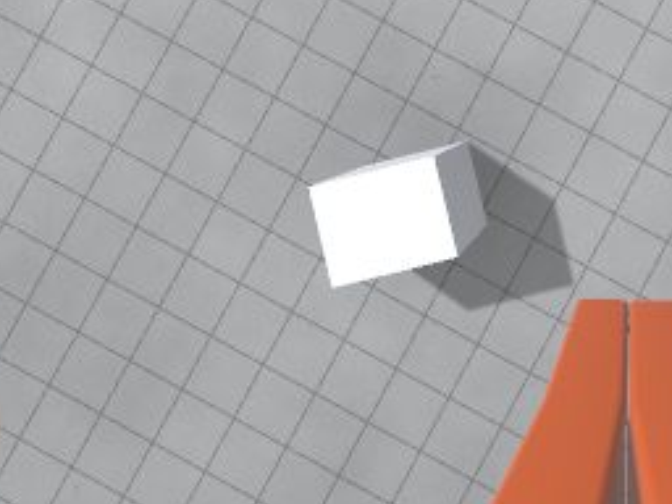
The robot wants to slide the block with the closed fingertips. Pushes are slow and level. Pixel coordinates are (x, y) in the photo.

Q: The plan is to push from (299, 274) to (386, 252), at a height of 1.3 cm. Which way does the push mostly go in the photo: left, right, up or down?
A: right

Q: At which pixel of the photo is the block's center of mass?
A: (406, 207)

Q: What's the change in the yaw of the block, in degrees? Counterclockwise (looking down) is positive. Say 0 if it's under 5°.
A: 28
